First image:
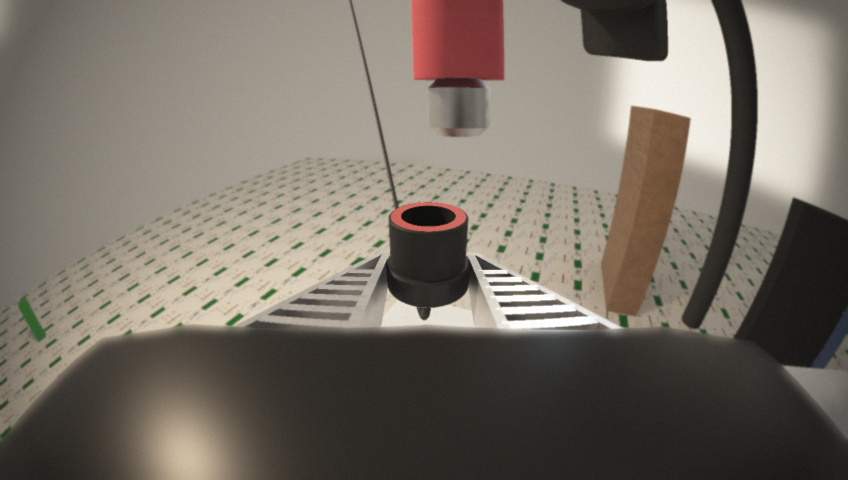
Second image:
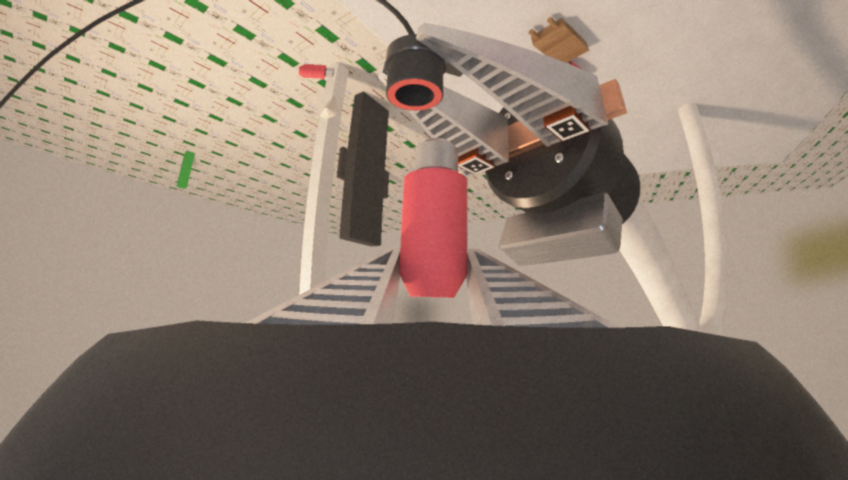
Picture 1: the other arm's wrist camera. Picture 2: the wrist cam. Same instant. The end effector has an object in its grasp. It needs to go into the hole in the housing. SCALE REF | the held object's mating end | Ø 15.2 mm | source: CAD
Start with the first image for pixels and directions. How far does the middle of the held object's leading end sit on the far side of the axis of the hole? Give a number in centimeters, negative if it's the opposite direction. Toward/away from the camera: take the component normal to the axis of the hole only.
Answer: -0.48

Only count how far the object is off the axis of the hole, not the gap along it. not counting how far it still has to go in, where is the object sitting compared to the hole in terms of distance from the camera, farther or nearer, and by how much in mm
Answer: nearer, 4.8 mm

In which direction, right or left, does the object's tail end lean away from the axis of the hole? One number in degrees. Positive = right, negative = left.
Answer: -1
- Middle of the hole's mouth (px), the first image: (428, 215)
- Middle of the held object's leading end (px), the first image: (459, 134)
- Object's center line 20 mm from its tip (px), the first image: (458, 55)
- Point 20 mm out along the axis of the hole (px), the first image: (428, 147)
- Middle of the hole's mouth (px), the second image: (414, 95)
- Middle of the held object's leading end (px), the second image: (436, 144)
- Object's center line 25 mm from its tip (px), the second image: (434, 211)
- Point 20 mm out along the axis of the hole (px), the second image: (413, 138)
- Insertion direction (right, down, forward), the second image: [0.01, -0.98, 0.19]
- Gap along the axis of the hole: 2.44 cm
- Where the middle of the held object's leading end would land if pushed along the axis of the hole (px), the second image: (436, 91)
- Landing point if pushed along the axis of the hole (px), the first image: (456, 222)
